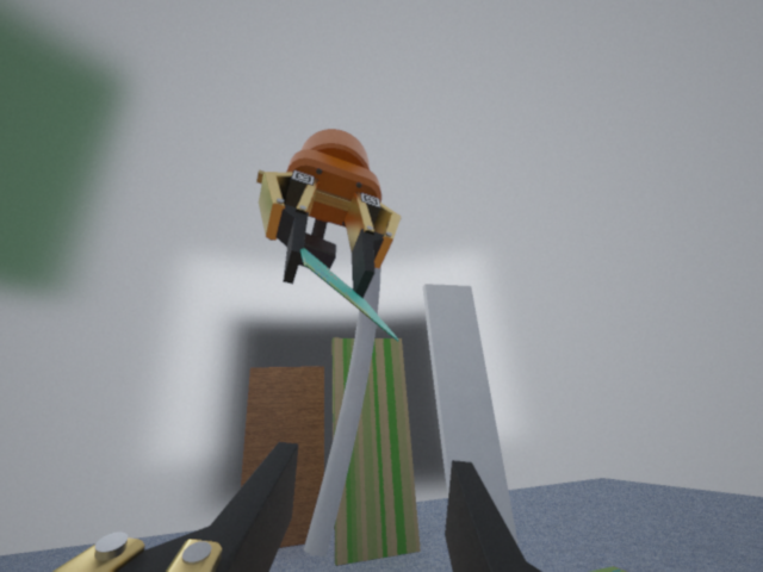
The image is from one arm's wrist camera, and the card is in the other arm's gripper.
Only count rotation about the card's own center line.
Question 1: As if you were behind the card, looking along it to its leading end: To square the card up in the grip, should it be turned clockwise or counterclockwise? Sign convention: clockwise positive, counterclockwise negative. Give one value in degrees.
25

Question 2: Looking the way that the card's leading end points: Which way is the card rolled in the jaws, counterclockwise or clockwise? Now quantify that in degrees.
Counterclockwise, 25°

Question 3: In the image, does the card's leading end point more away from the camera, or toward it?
Toward
